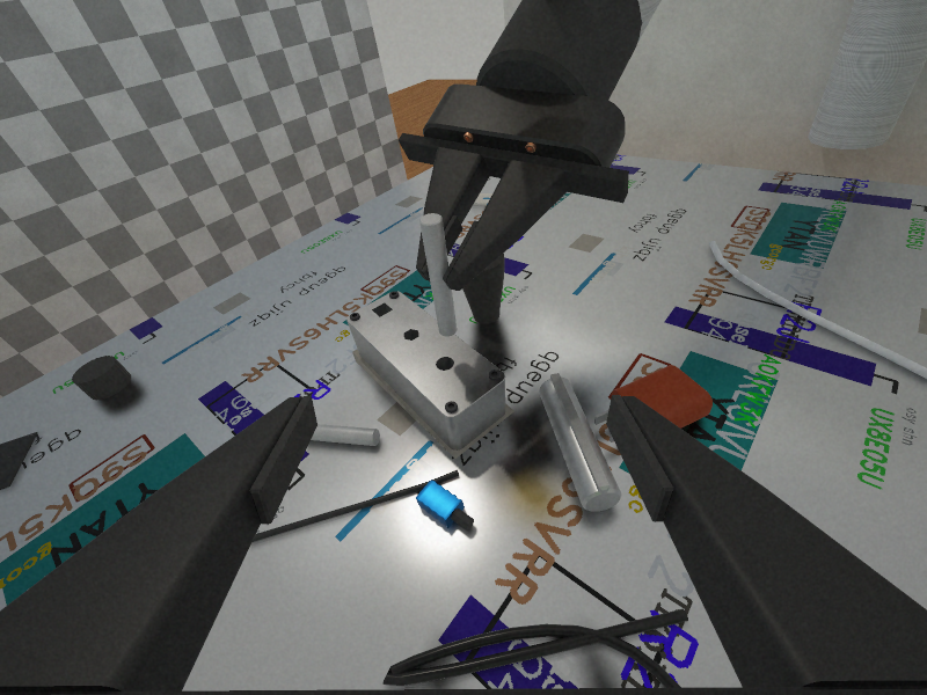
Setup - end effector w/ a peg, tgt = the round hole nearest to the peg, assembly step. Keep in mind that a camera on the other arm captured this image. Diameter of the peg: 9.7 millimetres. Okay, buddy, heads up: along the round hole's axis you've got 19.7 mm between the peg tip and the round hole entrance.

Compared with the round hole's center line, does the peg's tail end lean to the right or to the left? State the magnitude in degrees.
0 degrees
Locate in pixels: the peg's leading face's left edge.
[439, 331]
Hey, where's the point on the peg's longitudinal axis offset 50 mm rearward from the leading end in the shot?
[435, 250]
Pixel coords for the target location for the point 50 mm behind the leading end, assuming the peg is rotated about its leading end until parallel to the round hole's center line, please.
[436, 250]
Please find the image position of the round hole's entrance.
[445, 363]
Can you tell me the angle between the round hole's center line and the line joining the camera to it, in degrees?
42 degrees
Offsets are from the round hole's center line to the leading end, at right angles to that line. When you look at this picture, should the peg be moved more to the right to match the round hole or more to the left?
left
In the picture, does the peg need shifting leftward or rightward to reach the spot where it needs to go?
It needs shifting leftward.
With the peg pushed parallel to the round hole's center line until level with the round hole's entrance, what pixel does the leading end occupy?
[451, 355]
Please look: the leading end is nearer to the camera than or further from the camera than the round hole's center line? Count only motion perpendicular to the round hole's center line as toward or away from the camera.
Further
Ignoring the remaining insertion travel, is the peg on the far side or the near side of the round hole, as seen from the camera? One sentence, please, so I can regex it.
It is on the far side.
